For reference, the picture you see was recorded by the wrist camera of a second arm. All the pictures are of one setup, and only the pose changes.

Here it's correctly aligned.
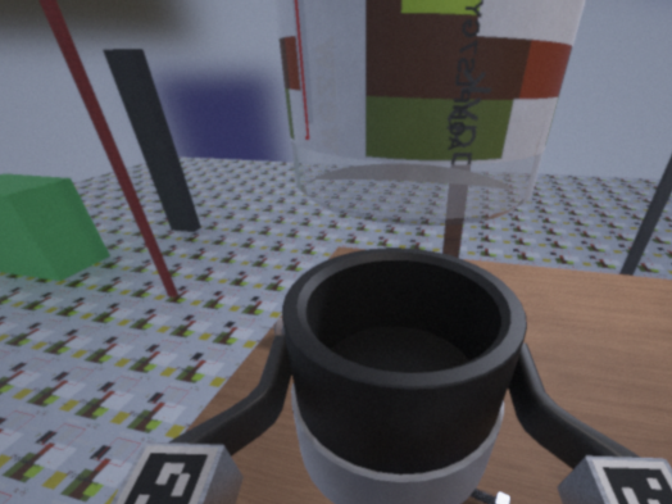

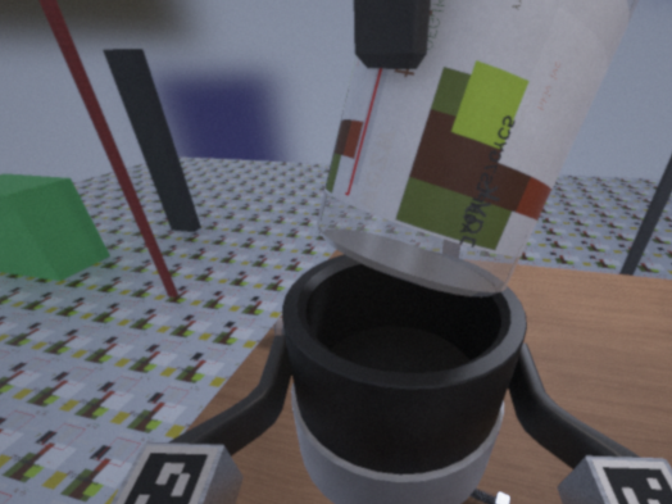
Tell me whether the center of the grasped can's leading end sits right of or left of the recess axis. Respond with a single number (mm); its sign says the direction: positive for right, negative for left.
0.9
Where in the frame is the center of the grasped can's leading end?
[409, 258]
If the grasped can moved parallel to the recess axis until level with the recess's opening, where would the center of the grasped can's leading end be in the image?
[406, 292]

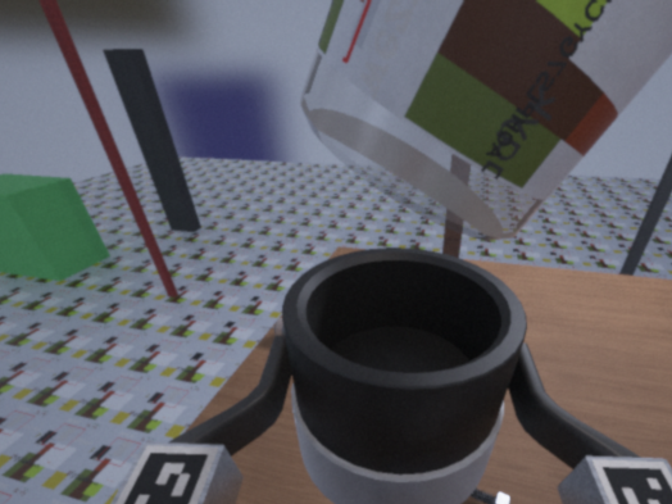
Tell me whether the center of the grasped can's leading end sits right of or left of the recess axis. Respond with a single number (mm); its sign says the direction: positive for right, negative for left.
0.0
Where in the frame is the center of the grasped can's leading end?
[412, 170]
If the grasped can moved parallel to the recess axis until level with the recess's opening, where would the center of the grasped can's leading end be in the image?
[402, 303]
